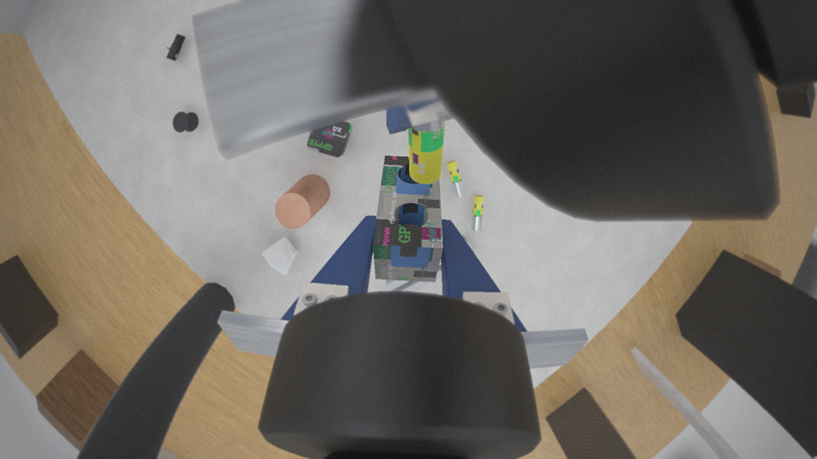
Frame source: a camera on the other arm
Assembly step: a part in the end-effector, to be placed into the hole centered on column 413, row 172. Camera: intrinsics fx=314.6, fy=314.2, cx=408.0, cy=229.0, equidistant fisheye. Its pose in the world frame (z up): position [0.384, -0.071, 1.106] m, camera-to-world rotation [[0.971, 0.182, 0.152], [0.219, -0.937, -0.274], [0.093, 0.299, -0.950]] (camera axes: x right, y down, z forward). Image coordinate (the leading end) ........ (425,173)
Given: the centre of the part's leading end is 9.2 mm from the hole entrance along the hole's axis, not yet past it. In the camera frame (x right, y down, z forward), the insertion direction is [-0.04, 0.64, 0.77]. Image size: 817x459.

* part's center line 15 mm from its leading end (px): (425,147)
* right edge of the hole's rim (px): (428,174)
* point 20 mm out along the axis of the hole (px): (415,139)
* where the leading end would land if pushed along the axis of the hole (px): (423,188)
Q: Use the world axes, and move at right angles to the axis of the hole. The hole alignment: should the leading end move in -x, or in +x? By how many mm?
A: 5 mm -x
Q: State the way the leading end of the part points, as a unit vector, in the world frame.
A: [0.25, -0.76, -0.60]
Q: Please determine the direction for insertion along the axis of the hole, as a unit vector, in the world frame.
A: [0.19, -0.82, -0.55]
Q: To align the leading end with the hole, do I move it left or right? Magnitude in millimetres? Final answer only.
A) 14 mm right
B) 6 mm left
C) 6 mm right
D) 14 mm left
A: B
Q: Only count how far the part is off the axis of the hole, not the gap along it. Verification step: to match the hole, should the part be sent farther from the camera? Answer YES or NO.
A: YES
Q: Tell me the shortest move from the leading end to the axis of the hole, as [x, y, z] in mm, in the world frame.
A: [-5.3, 5.1, -9.4]
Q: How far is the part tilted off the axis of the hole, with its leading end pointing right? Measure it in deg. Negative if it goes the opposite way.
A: 3.6
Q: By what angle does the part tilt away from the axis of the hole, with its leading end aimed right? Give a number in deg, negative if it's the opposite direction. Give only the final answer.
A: 3.6
